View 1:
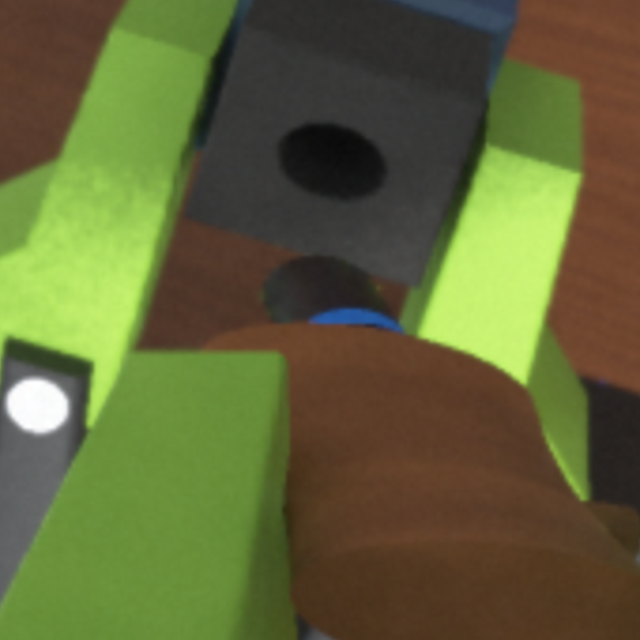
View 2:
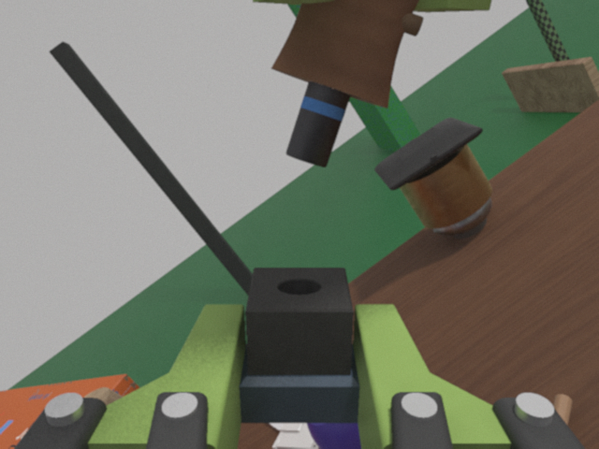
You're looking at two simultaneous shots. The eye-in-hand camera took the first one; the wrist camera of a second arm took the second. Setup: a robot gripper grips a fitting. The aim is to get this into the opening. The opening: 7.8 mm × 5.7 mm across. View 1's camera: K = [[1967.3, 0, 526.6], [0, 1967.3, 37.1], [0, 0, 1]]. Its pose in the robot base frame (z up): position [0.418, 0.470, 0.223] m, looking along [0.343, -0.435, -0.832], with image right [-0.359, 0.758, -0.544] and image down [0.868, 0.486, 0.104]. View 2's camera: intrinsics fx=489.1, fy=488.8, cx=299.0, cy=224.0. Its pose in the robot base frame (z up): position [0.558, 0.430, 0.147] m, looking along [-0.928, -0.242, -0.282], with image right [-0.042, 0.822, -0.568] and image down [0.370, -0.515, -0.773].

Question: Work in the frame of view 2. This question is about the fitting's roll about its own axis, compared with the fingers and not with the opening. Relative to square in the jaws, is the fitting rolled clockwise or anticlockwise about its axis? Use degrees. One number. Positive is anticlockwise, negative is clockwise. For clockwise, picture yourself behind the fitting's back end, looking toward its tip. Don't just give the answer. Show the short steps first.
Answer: Across its tip, its midline runs from (285, 154) to (326, 167)
Square in the fingers, that would run from (286, 155) to (324, 166)
So it's rolled about 19° clockwise
Final answer: -19
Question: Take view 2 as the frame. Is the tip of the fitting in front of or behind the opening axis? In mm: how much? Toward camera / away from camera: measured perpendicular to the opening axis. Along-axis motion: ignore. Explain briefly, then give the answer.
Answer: View 2: tip at (305, 161), opening at (299, 286)
View 1: tip at (318, 293), opening at (332, 162)
Let g be the gap along the axis, d the offset away from view 2's camera, and s the offset to the right in view 2
s ≈ 1.1 mm
In view 2 it looks 21.0 mm out along the axis: 0.88 g + 0.48 d = 21.0
In view 1 it looks 7.9 mm out along the axis: 0.43 g - 0.9 d + 0.06 s = 7.9
Solving: g = 22.7 mm, d = 2.1 mm
Final answer: 2.1 mm behind
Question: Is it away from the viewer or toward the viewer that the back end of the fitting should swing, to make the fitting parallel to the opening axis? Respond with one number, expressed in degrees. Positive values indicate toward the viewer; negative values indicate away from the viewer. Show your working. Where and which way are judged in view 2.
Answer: If it were straight, the fitting would be seen about 76° from end-on
It's seen about 86° from end-on
Its back end leans 86 - 76 = 10° away from the viewer, so its tip points toward the viewer
Final answer: +10
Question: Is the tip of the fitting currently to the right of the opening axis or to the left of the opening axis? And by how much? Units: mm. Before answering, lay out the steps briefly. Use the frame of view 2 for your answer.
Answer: Tip at (305, 161), opening at (299, 286)
Gap along the axis ≈ 22.7 mm
Pushed straight in, it lands at (305, 280)
Its miss has a component of 5.7 px to the right
Scale that way ≈ 5.44 px/mm
Offset = 5.7 / 5.44 = 1.0 mm
Final answer: 1.0 mm right
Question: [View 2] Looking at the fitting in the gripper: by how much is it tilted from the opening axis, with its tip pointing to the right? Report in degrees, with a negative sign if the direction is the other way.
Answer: -18
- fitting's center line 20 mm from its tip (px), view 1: (409, 452)
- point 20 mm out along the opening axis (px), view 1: (297, 297)
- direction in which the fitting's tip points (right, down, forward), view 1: [-0.33, -0.30, 0.90]
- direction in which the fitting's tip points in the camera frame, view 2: [-0.31, 0.93, 0.20]
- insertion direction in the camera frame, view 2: [0.00, 0.93, 0.37]
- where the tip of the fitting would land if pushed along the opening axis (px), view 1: (355, 139)
